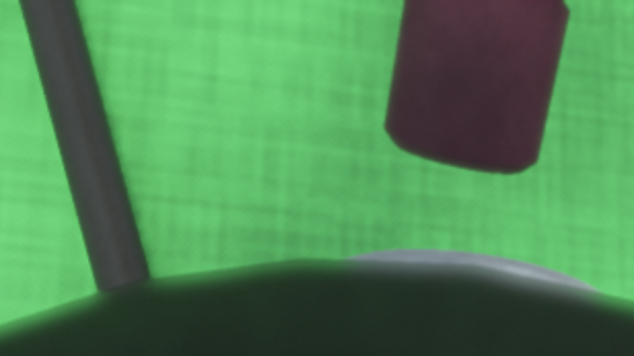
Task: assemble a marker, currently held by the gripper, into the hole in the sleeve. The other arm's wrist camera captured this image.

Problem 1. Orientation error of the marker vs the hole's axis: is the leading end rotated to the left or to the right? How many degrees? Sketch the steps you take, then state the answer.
Leading end at (459, 155)
10 mm back along its center line: (483, 26)
If it were straight, that would be at (473, 25)
The difference has a component of 10.4 px to the right
At about 12.88 px/mm, that's 10.4 / 12.88 = 0.8 mm
Its tail end leans asin(0.8 / 10) = 5° that way, so its leading end points to the left
=> 5° left
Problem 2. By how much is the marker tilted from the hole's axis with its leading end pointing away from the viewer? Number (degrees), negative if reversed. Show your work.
If it were straight, the marker would be seen about 79° from end-on
It's seen about 80° from end-on
Its tail end leans 80 - 79 = 1° away from the viewer, so its leading end points toward the viewer
=> -1
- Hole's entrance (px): (472, 289)
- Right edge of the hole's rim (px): (571, 302)
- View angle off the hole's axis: 74°
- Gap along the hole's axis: 11.3 mm
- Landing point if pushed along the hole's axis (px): (444, 289)
